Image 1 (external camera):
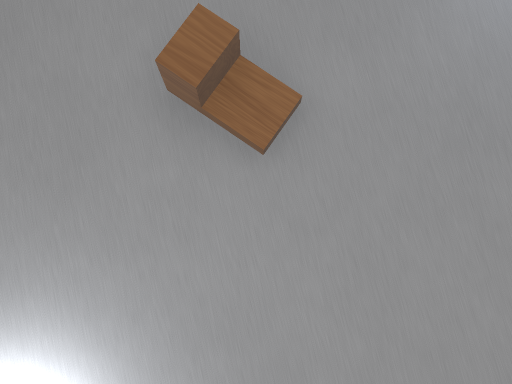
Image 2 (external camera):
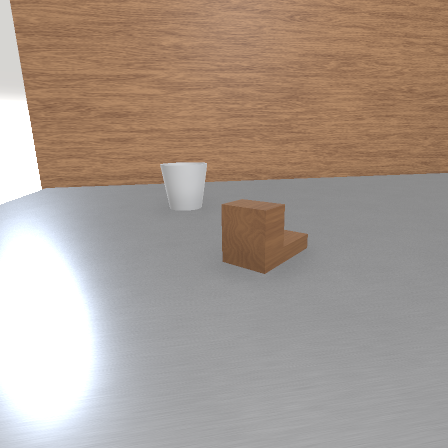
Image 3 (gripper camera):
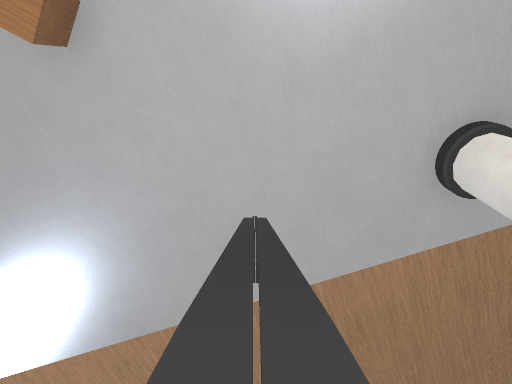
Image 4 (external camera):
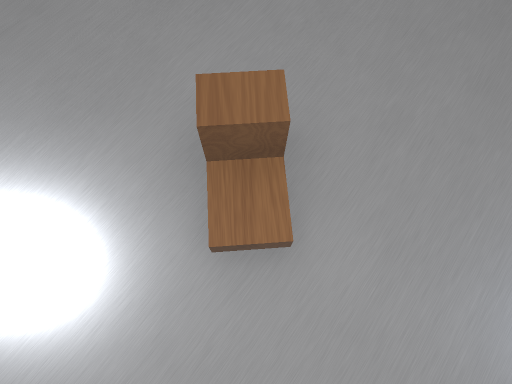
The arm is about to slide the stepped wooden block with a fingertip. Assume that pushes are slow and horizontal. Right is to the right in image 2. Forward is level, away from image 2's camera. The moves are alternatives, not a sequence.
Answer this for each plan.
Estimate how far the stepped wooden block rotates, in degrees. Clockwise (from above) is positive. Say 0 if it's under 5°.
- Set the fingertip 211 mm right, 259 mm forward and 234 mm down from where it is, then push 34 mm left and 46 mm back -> 0
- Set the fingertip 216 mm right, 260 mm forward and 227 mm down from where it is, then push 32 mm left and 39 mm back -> 0
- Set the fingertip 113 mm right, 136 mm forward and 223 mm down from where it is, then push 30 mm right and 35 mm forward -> 0
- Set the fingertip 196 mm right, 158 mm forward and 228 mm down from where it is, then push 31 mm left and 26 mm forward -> -17
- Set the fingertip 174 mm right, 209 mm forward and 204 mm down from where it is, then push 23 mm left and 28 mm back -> 0
